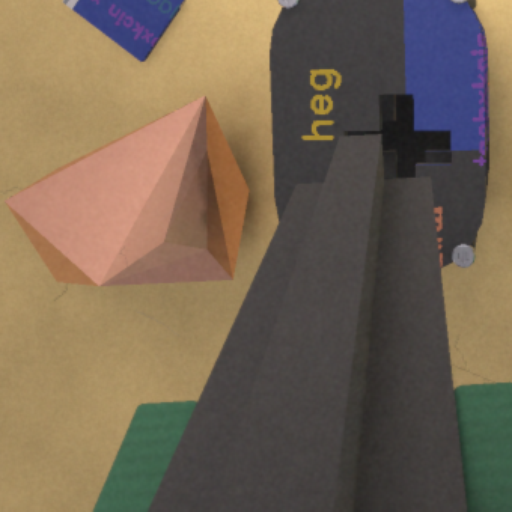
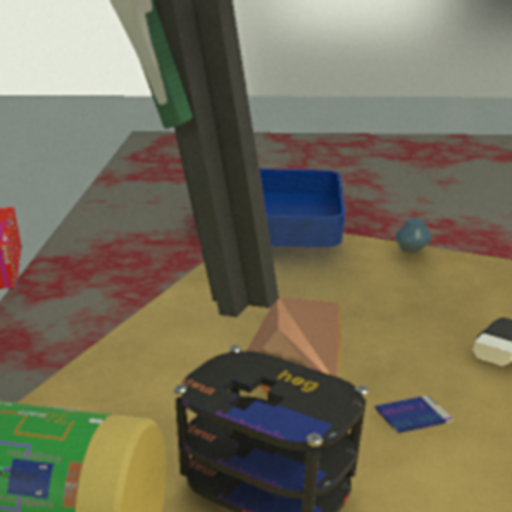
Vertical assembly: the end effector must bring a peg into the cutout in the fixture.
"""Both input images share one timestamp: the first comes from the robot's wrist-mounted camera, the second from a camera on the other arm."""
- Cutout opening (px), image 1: (397, 148)
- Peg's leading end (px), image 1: (365, 200)
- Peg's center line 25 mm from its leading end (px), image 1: (356, 251)
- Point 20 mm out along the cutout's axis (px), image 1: (384, 160)
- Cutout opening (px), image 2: (253, 392)
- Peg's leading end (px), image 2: (245, 300)
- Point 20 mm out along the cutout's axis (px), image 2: (253, 350)
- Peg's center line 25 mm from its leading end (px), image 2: (233, 236)
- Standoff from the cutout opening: 39.7 mm
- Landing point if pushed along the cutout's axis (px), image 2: (244, 388)
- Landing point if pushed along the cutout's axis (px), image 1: (394, 167)
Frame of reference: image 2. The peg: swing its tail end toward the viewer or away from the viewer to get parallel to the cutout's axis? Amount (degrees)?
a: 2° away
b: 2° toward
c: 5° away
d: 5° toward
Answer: a
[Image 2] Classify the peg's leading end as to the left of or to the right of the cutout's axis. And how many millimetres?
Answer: 3.6 mm left
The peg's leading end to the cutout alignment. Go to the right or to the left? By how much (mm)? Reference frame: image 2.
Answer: 3.6 mm right
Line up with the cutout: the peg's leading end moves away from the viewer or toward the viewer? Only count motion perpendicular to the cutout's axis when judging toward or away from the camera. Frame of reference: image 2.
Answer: Toward
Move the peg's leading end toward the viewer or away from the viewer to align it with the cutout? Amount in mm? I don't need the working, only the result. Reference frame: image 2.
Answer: 3.2 mm toward
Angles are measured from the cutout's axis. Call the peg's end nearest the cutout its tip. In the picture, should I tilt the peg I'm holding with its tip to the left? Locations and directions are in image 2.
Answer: Yes
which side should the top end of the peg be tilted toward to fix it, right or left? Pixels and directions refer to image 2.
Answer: right
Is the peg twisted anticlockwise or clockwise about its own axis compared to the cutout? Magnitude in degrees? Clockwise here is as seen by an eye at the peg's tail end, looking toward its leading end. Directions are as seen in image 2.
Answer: 1° anticlockwise
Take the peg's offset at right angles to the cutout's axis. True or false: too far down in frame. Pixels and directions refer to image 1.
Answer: True
